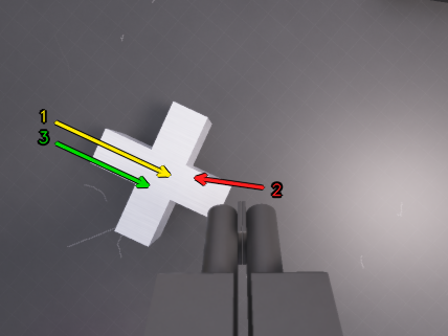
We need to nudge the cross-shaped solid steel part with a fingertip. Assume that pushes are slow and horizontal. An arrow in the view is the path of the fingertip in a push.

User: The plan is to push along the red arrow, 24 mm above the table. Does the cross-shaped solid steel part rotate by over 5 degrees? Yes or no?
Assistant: No
